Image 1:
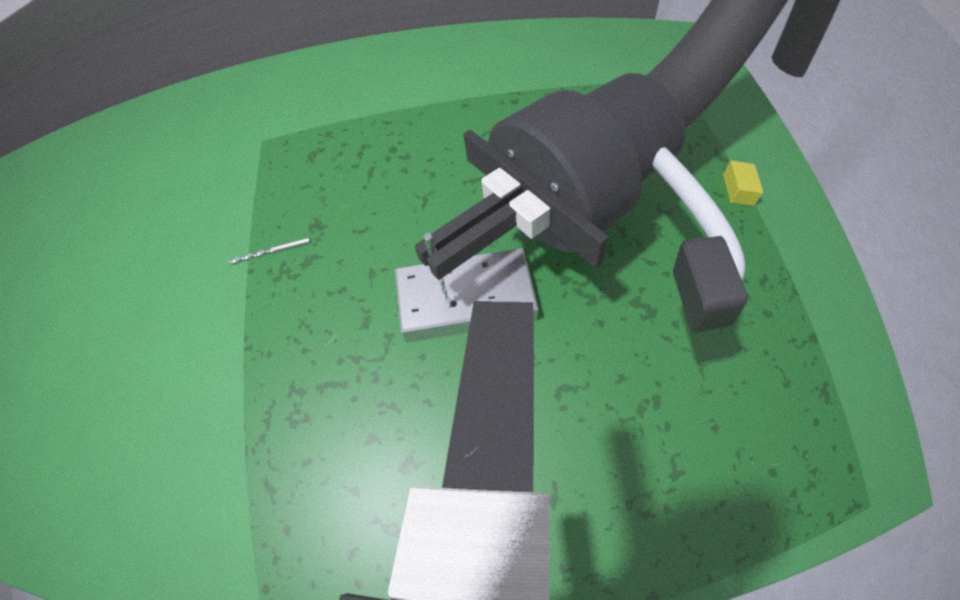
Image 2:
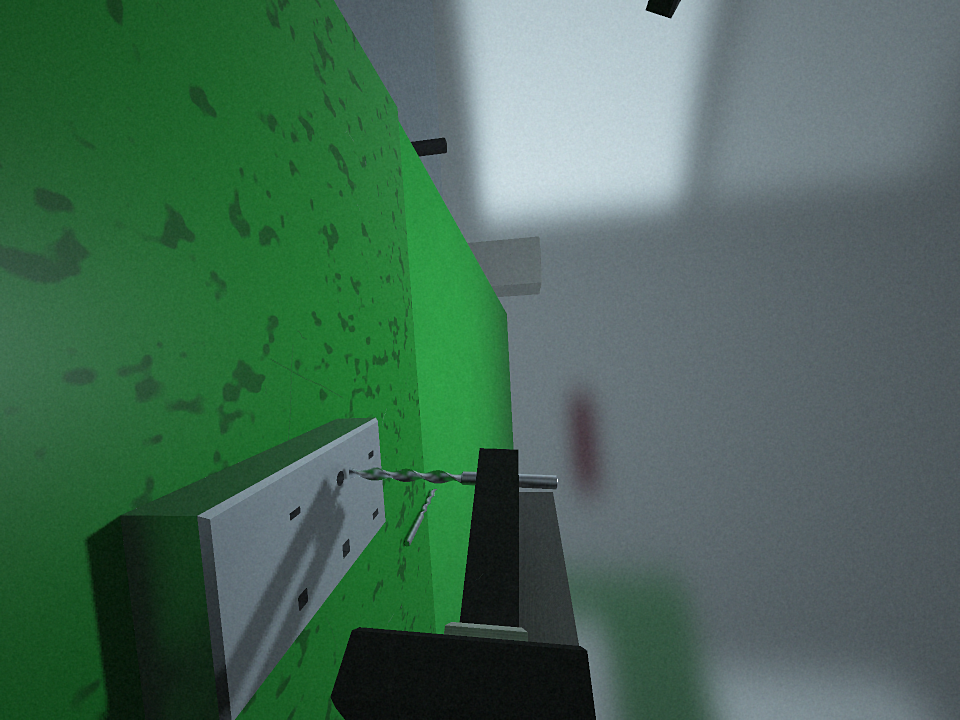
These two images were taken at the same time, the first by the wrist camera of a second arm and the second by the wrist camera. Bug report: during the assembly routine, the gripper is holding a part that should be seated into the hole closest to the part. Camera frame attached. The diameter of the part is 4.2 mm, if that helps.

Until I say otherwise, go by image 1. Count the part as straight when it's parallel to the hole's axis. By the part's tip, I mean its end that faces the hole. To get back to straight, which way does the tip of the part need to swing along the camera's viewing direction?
Away from the camera

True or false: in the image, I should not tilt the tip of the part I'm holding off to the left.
False

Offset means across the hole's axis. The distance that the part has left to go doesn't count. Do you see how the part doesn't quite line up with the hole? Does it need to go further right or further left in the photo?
It needs to go further right.

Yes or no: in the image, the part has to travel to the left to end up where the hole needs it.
No
